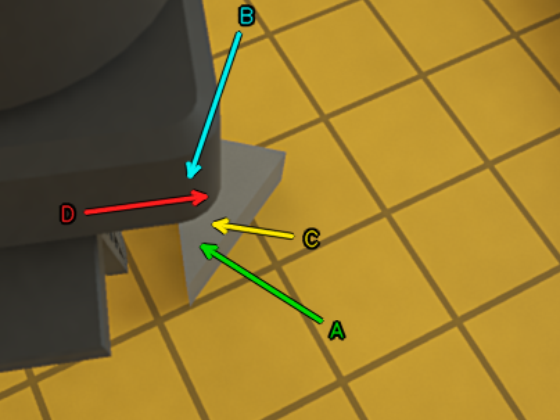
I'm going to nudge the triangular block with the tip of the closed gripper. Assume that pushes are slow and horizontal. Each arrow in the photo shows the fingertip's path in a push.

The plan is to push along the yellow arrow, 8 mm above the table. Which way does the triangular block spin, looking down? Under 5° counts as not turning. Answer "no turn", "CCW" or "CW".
CW
